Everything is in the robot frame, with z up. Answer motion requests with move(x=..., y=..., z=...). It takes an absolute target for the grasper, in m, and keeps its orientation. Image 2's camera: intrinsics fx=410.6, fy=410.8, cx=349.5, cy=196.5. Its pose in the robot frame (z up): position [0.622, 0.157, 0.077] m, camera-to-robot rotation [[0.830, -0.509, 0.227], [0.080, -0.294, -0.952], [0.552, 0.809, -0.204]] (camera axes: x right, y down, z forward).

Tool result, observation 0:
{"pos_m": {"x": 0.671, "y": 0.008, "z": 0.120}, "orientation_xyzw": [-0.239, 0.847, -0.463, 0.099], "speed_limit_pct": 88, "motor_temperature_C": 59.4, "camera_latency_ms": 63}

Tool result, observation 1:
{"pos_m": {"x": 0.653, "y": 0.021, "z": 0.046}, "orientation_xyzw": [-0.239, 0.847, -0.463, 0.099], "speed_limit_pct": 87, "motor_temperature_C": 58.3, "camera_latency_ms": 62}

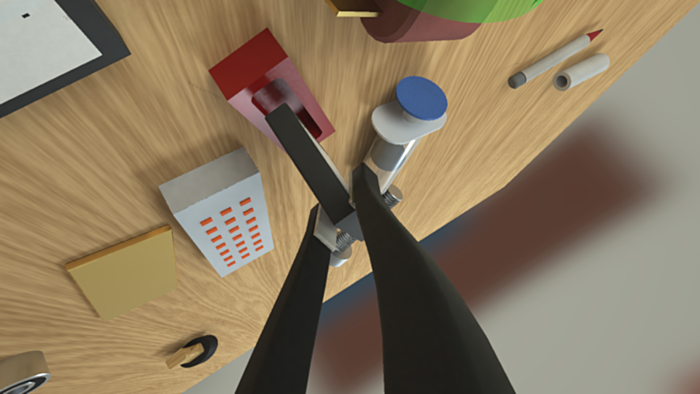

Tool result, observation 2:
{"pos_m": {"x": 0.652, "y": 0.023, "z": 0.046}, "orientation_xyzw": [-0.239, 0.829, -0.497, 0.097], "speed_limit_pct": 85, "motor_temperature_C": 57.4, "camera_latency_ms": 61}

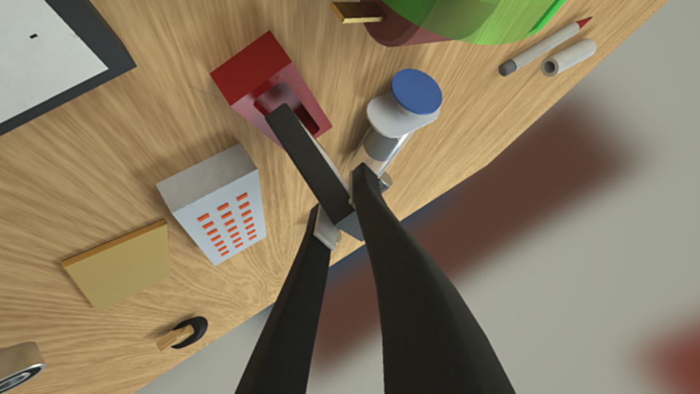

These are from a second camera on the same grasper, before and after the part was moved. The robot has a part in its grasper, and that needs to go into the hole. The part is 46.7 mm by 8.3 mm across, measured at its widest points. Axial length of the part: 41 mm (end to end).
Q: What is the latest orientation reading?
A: [-0.239, 0.829, -0.497, 0.097]

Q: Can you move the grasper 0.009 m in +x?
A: move(x=0.661, y=0.023, z=0.046)
